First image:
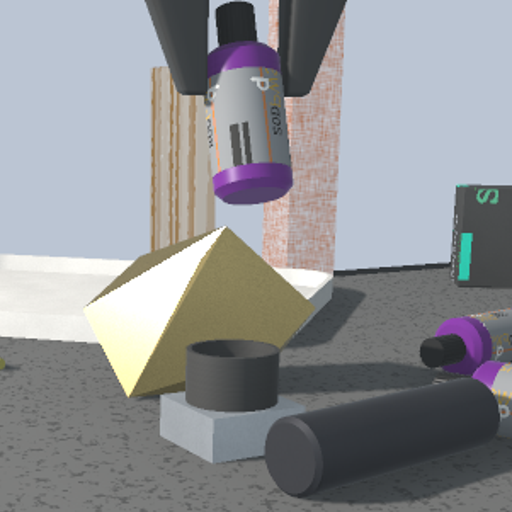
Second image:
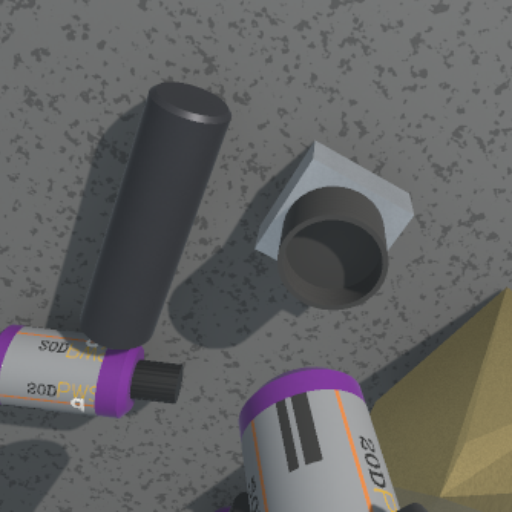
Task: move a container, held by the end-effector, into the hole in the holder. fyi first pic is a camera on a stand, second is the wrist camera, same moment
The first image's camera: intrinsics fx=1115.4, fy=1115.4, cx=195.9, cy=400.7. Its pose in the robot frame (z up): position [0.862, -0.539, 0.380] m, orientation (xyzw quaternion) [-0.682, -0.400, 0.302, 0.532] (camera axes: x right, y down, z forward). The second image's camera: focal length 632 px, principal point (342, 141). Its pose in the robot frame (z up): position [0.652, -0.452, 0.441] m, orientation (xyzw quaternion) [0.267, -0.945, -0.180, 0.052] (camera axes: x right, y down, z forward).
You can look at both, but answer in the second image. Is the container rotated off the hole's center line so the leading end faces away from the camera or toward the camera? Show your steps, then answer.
If it were straight, the container would be seen about 44° from end-on
It's seen about 58° from end-on
Its back end leans 58 - 44 = 14° away from the camera, so its leading end points toward the camera
Final answer: Toward
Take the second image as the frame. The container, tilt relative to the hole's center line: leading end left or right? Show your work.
Leading end at (298, 398)
10 mm back along its center line: (312, 456)
If it were straight, that would be at (294, 448)
The difference has a component of 17.6 px right
At about 6.55 px/mm, that's 17.6 / 6.55 = 2.7 mm
Its back end leans asin(2.7 / 10) = 16° that way, so its leading end points left
Final answer: Left
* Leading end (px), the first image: (254, 196)
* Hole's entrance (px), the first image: (232, 348)
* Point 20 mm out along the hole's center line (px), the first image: (234, 274)
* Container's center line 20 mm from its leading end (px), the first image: (246, 120)
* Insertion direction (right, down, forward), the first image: [-0.01, 0.97, 0.25]
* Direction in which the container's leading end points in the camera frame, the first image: [0.10, 0.99, -0.08]
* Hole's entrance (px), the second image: (332, 264)
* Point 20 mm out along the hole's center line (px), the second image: (331, 319)
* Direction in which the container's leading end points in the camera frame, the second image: [-0.26, -0.56, 0.79]
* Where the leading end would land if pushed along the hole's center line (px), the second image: (309, 264)
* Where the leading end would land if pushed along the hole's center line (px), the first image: (250, 350)
